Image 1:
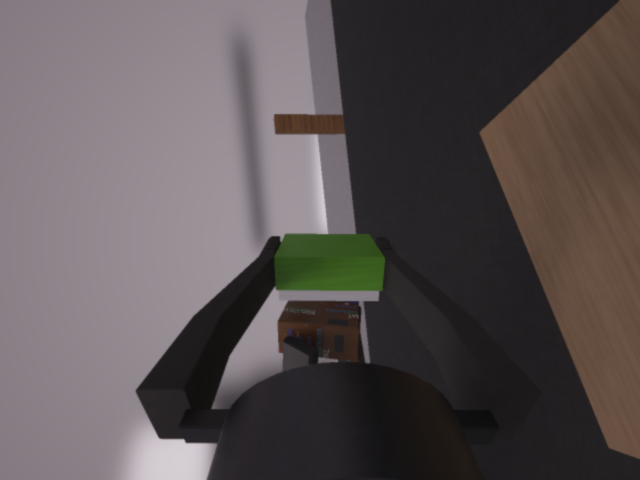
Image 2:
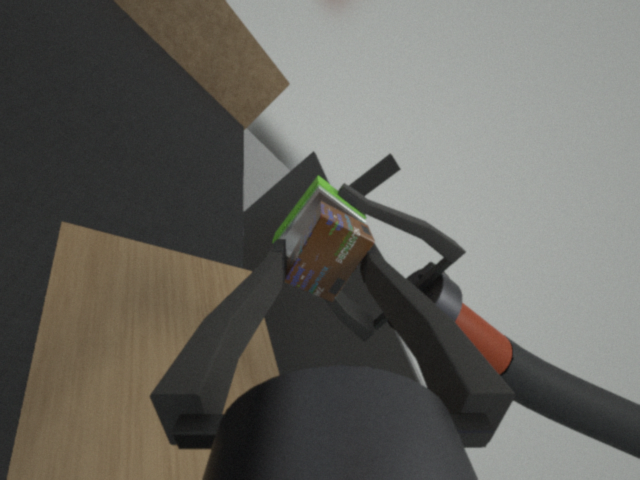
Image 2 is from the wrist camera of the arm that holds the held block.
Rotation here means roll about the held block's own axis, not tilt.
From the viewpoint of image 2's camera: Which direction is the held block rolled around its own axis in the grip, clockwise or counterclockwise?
clockwise
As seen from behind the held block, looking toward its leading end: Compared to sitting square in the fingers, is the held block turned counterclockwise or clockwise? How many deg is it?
27° clockwise
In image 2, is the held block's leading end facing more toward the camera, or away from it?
away
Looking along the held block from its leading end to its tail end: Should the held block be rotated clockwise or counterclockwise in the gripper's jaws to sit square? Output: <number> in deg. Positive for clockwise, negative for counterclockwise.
27
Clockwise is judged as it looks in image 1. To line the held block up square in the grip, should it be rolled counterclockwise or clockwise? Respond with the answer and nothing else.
clockwise
